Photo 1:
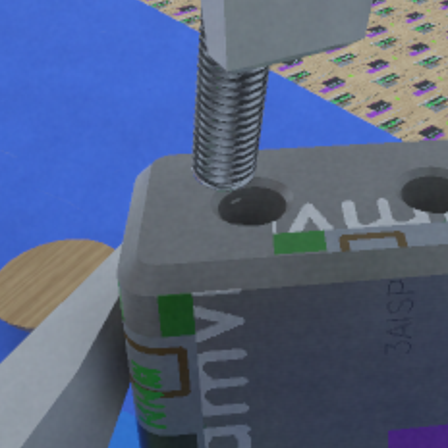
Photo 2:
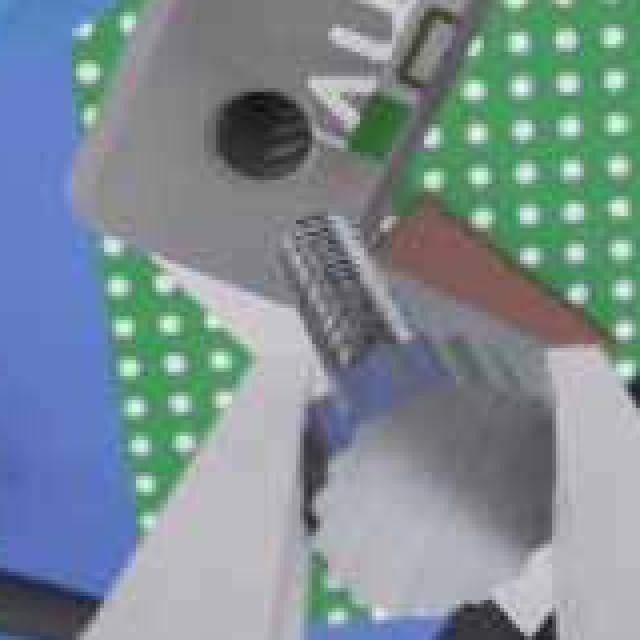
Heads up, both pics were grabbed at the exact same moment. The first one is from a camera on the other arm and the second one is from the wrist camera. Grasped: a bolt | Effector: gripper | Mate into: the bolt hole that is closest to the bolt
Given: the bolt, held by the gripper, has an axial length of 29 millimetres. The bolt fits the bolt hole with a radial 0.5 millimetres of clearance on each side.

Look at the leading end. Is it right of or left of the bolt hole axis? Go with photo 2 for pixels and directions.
Right
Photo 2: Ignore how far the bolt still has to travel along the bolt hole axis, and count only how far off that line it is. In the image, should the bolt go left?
Yes
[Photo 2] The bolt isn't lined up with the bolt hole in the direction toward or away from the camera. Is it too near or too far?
Too far
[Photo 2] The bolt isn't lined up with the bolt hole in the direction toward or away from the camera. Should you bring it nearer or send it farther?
Nearer
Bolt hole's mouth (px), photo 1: (252, 200)
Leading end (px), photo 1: (223, 168)
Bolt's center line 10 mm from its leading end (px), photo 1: (231, 88)
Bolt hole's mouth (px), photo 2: (262, 140)
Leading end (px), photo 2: (318, 250)
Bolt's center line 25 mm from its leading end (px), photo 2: (421, 455)
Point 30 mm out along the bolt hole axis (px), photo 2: (210, 362)
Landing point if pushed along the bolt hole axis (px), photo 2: (325, 198)
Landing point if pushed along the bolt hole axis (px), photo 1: (228, 238)
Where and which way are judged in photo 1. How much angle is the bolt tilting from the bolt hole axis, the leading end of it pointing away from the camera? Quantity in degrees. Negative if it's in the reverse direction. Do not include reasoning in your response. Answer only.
16
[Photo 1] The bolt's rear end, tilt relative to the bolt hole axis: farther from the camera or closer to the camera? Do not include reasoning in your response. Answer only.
Closer
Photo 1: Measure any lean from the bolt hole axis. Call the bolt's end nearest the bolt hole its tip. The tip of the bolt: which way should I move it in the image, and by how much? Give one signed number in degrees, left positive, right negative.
-6°
